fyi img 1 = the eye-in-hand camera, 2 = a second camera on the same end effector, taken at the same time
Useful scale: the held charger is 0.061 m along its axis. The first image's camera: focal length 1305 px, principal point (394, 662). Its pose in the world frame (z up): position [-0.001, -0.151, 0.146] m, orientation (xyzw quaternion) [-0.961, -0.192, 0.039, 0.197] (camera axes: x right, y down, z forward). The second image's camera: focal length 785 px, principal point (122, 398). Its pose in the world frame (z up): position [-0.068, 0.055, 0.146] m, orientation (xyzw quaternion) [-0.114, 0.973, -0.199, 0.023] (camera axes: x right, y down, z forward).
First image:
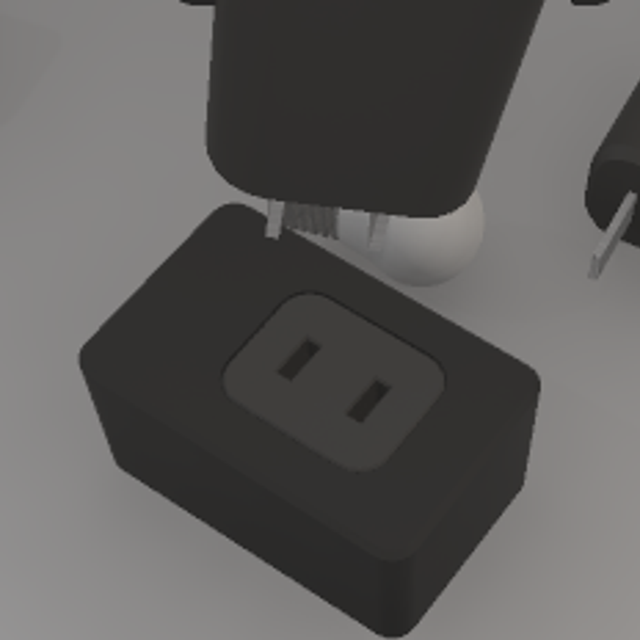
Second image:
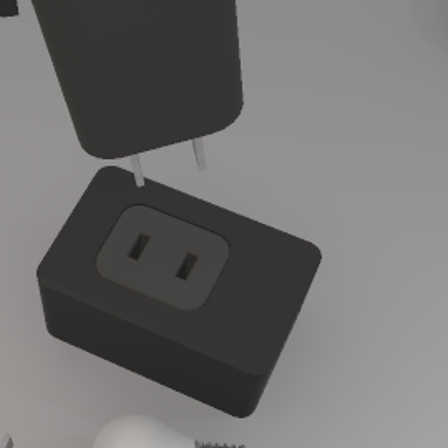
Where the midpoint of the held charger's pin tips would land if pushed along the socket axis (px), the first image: (334, 377)
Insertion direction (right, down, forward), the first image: [0.00, 0.39, 0.92]
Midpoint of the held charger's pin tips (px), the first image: (324, 224)
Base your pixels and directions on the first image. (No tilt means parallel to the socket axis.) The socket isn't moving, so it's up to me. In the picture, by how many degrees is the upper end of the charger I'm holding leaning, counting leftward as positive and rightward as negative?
-10°
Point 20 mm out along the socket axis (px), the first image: (326, 289)
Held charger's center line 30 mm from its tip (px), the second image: (144, 45)
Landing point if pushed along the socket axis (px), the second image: (162, 256)
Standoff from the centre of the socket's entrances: 32.1 mm
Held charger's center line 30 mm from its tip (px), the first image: (362, 42)
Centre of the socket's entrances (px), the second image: (162, 255)
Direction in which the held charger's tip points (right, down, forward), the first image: [-0.18, 0.31, 0.93]
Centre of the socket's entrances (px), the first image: (333, 378)
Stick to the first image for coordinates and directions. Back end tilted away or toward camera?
toward
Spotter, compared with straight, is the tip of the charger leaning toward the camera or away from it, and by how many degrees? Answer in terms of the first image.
Away from the camera, 5°
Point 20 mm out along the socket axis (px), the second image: (167, 204)
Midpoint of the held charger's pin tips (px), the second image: (169, 167)
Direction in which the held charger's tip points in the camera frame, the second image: [0.19, 0.43, 0.88]
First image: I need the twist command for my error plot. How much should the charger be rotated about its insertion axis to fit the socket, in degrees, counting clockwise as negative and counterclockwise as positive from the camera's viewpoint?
-35°
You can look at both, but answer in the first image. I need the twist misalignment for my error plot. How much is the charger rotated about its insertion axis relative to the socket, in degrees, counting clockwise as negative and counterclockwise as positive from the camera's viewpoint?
35°
